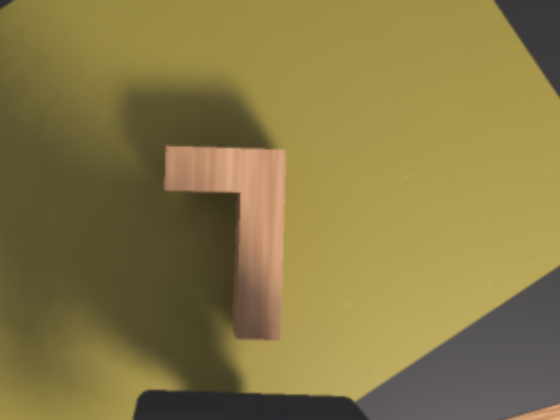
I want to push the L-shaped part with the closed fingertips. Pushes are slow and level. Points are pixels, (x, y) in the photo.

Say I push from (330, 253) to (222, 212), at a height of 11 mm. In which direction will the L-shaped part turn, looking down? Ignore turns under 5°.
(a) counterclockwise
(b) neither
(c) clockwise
b
